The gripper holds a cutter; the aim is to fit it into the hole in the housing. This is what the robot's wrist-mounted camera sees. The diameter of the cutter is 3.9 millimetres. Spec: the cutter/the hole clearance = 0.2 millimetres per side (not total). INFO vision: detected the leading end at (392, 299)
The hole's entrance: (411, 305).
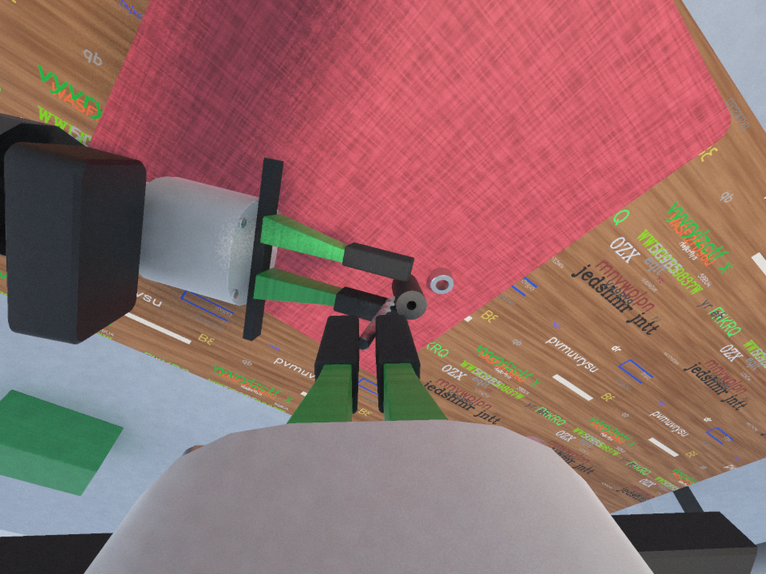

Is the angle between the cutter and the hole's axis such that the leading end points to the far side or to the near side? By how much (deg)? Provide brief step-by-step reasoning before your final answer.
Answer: Leading end at (392, 299)
50 mm back along its center line: (366, 338)
If it were straight, that would be at (403, 356)
The difference has a component of 24.3 px to the near side
At about 3.01 px/mm, that's 24.3 / 3.01 = 8.1 mm
Its rear end leans asin(8.1 / 50) = 9° that way, so its leading end points to the far side
So: far side, 9 deg

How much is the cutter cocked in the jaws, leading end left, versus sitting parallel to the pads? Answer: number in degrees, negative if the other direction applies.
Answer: -13

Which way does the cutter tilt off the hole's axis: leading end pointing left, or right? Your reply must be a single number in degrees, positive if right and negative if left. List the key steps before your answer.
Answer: Leading end at (392, 299)
50 mm back along its center line: (366, 338)
If it were straight, that would be at (403, 356)
The difference has a component of 31.2 px left
At about 3.33 px/mm, that's 31.2 / 3.33 = 9.4 mm
Its rear end leans asin(9.4 / 50) = 11° that way, so its leading end points right
So: 11

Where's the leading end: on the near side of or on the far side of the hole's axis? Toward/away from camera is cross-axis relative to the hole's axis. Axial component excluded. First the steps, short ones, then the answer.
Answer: Leading end at (392, 299), hole at (411, 305)
Gap along the axis ≈ 0.9 mm
Pushed straight in, it lands at (392, 299)
Its miss has a component of 11.1 px to the near side
Scale that way ≈ 2.17 px/mm
Offset = 11.1 / 2.17 = 5.1 mm
So: near side

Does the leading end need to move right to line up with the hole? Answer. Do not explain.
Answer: yes

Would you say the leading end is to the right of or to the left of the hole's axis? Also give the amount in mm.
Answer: left, 7.4 mm

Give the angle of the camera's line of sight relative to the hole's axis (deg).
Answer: 22 deg

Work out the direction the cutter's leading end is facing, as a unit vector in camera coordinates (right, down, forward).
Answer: [0.18, -0.20, 0.96]

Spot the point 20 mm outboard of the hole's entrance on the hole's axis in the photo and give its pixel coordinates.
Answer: (417, 324)

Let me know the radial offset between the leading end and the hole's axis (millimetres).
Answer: 9.0 mm
